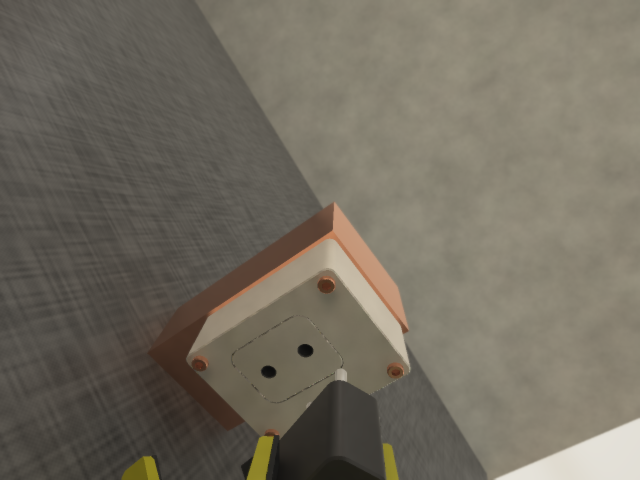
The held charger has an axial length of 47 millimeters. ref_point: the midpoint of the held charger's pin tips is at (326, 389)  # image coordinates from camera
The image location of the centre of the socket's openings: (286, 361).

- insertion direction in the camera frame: [0.05, -0.38, 0.93]
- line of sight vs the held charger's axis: 42 degrees
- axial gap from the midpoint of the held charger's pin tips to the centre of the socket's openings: 14 mm
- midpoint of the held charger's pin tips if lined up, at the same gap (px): (282, 385)
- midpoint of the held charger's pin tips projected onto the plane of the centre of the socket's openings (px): (327, 364)

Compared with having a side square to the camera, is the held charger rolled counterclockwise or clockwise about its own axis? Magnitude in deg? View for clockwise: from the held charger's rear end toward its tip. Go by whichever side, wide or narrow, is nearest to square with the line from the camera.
clockwise, 32 degrees

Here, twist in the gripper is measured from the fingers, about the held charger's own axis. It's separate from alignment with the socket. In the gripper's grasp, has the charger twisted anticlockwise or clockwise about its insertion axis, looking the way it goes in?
Clockwise

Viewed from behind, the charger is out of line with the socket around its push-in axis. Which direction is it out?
Counterclockwise

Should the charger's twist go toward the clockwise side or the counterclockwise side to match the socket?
clockwise

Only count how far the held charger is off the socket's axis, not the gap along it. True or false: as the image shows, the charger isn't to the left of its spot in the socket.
True

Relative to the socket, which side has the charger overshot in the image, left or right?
Right
